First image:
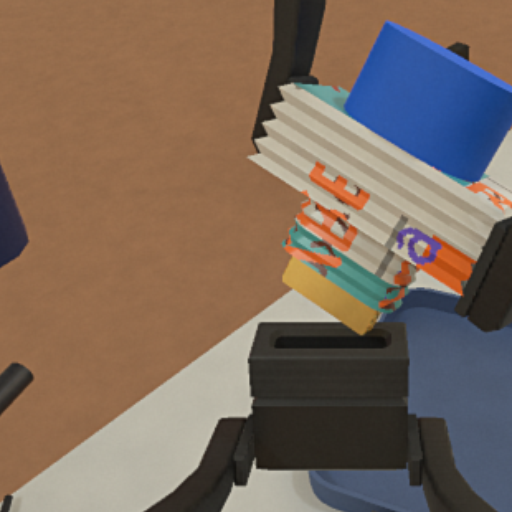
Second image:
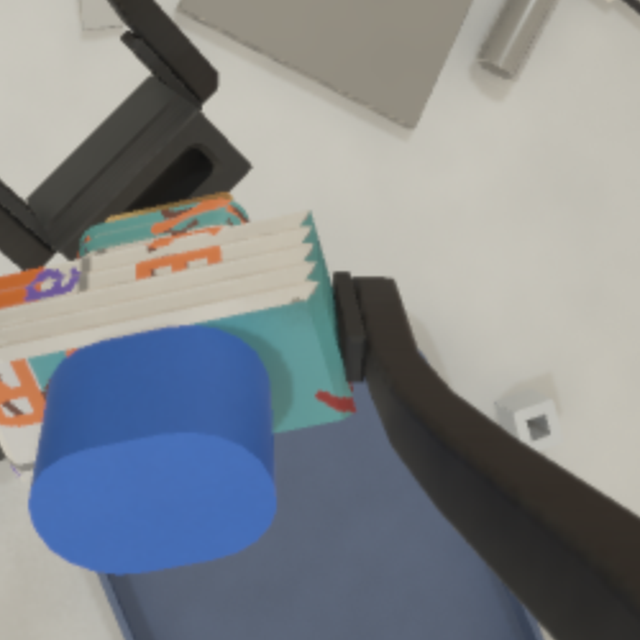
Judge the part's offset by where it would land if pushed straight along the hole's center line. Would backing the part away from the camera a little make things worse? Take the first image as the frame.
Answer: No
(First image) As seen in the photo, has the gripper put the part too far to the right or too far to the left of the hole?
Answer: It has put it too far to the left.
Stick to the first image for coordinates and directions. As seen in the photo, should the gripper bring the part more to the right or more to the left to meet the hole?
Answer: It should bring it more to the right.
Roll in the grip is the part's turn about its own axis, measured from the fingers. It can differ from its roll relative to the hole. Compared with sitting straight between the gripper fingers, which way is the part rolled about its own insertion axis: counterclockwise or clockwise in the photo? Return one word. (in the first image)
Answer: counterclockwise
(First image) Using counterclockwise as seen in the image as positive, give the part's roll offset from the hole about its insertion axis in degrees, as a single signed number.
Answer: -24
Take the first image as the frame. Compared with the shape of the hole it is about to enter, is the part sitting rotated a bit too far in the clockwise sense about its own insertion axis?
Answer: Yes
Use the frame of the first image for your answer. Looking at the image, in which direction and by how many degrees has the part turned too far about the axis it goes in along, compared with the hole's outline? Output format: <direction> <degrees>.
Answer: clockwise 24
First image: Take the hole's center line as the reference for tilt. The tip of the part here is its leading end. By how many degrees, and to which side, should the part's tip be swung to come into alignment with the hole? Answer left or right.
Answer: 27 degrees, right
